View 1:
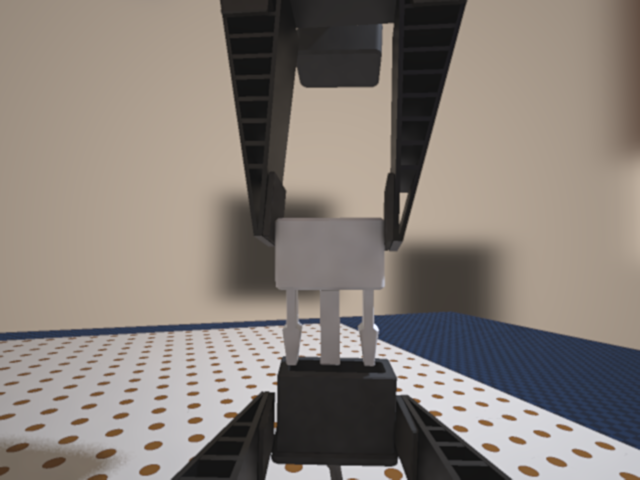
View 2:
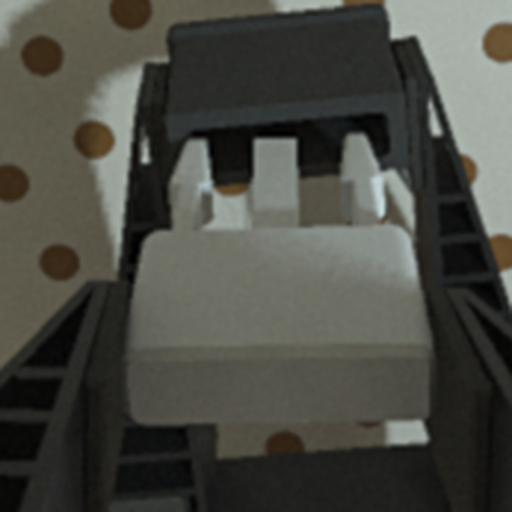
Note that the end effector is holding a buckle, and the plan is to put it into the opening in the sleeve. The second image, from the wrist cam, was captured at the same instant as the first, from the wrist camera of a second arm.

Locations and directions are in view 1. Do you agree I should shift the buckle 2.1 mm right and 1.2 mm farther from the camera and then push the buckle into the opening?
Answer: Not yet. Tilt the buckle's back end 2.1 degrees right and 4.3 degrees closer to the camera, pivoting on its tip. Twist it 2.9 degrees counterclockwise, as seen from its back end. Then make that move, and slide it straight in.
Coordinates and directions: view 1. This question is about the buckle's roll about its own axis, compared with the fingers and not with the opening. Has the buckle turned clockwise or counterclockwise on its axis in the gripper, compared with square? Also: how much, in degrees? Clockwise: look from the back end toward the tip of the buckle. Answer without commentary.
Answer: counterclockwise, 5.0 degrees
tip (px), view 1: (330, 360)
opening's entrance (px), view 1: (336, 366)
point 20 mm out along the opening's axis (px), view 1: (338, 308)
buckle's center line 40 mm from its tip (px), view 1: (329, 242)
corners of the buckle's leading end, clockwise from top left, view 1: (289, 356), (371, 357), (374, 365), (286, 364)
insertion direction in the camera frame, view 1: [-0.03, 1.00, 0.08]
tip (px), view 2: (276, 159)
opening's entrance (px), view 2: (288, 143)
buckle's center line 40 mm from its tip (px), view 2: (277, 338)
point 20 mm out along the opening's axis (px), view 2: (295, 226)
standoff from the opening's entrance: 2.3 mm
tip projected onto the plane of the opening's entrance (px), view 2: (275, 150)
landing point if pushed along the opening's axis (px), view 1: (330, 367)
